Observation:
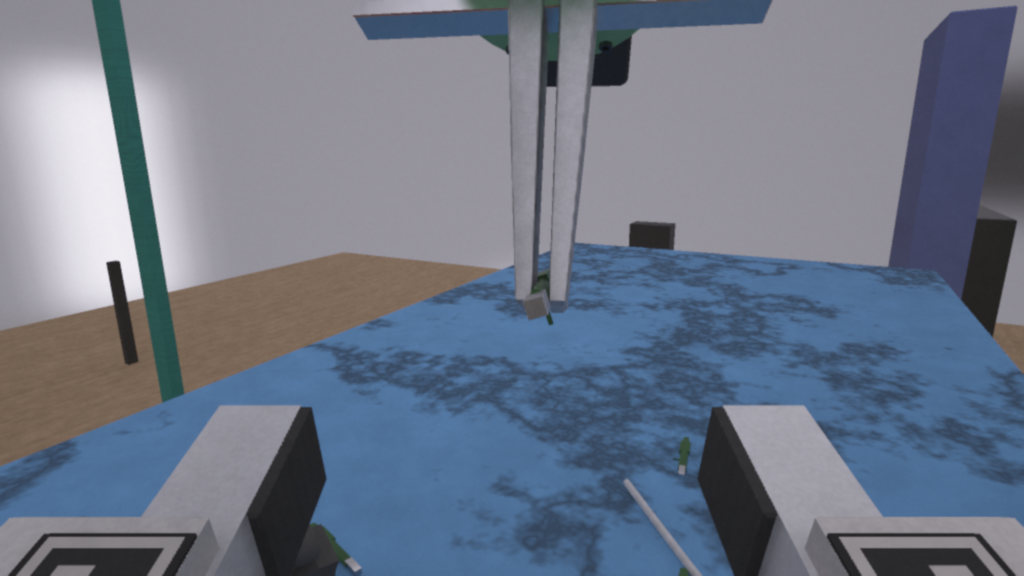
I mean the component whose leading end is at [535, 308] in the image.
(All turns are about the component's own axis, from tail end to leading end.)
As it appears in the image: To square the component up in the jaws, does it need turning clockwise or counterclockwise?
Clockwise
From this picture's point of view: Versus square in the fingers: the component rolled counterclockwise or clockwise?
Counterclockwise
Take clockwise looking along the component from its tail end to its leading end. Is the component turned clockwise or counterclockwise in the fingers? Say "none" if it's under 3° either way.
Clockwise
